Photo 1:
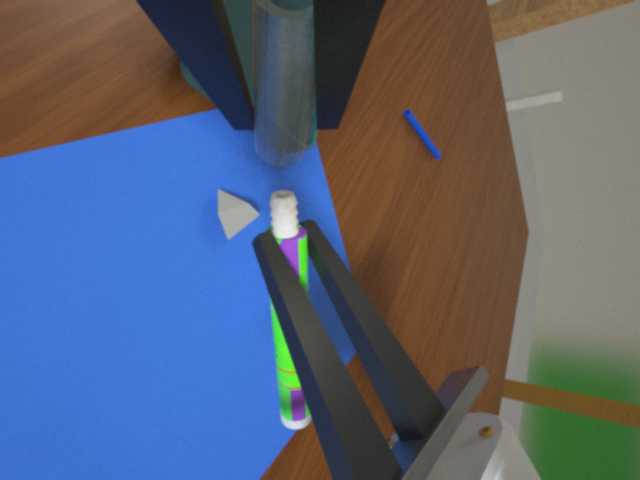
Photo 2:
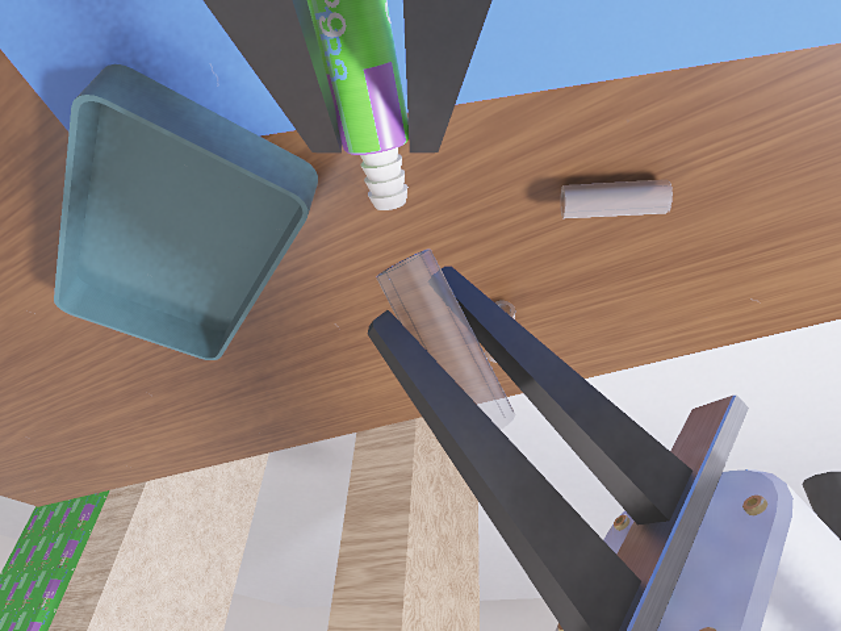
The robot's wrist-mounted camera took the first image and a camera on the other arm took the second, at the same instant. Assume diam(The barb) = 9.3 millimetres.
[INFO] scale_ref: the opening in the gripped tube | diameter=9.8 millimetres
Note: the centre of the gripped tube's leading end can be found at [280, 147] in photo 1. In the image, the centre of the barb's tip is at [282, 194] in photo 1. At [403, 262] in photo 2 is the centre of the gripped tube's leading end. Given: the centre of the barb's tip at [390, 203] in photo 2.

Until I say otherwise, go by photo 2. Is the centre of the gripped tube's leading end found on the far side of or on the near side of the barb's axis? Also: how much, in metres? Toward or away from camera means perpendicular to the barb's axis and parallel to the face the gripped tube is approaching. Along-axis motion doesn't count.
0.0000 m

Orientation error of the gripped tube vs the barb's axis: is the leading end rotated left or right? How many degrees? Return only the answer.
Left, 15°

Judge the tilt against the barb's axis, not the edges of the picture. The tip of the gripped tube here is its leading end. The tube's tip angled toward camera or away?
away

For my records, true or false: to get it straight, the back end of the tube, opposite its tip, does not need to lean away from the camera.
False
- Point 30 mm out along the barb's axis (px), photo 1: [276, 97]
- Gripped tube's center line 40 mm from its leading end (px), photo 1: [289, 24]
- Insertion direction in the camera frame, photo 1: [0.01, 0.87, 0.48]
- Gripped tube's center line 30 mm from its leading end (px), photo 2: [458, 369]
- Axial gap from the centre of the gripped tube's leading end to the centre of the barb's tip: 0.0156 m
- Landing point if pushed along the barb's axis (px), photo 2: [390, 203]
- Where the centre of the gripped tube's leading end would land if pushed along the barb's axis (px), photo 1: [283, 194]

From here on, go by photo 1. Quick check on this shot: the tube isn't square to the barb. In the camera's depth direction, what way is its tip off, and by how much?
Away from the camera, 34°

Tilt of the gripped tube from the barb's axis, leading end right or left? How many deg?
Left, 5°

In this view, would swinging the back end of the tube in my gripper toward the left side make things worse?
No
